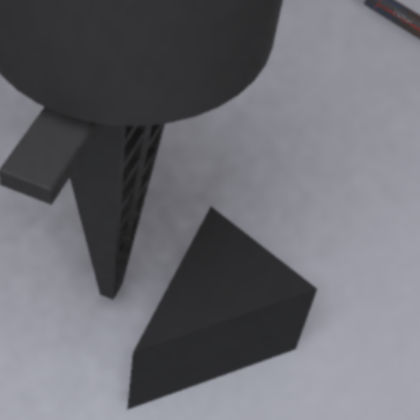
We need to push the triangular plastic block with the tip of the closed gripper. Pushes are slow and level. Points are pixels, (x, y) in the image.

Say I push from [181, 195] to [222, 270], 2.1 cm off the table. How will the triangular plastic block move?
It slides, and turns clockwise by about 25° (seen from above).
